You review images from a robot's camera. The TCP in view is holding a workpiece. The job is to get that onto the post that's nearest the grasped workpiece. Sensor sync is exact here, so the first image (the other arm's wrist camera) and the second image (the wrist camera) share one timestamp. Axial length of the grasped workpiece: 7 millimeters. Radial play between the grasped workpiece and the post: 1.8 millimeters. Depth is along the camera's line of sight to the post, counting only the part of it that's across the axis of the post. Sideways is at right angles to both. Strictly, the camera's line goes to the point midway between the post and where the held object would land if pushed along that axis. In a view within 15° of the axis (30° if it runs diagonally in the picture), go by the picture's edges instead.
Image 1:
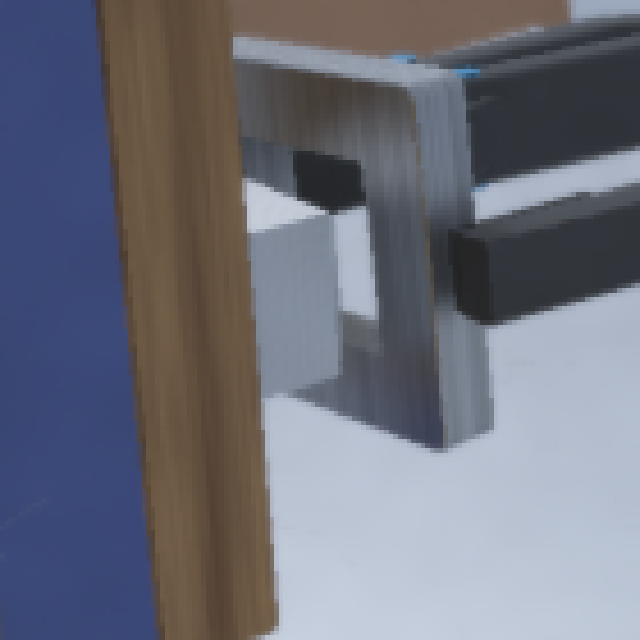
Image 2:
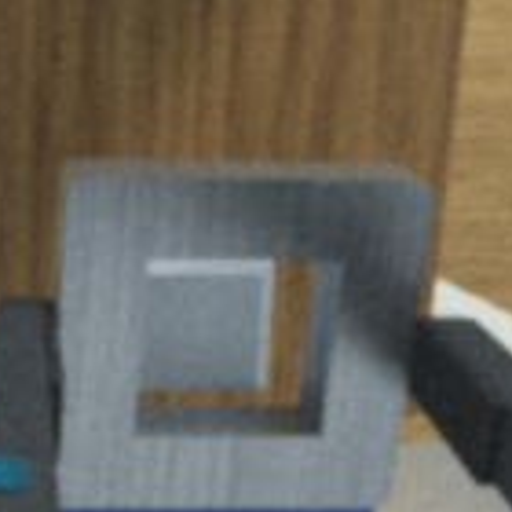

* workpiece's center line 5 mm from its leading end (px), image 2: (230, 341)
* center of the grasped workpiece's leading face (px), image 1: (308, 242)
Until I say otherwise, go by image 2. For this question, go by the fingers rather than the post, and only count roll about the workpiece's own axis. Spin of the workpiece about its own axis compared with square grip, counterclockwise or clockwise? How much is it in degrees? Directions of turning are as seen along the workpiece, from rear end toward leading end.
0°
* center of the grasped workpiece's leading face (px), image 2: (218, 323)
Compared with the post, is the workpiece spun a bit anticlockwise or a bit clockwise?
clockwise
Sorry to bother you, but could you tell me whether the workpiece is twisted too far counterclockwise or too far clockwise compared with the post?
Clockwise
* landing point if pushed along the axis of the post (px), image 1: (291, 247)
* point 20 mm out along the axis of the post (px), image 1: (441, 229)
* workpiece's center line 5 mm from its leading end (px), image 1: (341, 231)
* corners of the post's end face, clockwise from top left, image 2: (139, 274), (262, 274), (254, 384), (135, 382)
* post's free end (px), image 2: (198, 329)
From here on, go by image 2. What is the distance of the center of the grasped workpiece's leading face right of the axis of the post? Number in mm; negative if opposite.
2.6
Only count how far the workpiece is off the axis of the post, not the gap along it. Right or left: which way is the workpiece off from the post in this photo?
It's off to the right.
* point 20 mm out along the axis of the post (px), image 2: (232, 415)
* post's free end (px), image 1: (302, 269)
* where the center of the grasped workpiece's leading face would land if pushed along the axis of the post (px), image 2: (214, 314)
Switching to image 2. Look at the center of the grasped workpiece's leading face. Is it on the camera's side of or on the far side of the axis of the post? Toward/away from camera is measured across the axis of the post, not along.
camera's side
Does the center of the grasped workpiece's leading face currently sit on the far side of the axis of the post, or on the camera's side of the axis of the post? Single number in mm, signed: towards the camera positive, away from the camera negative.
1.2
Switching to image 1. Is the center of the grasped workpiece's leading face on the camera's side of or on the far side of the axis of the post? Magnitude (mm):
far side, 1.0 mm
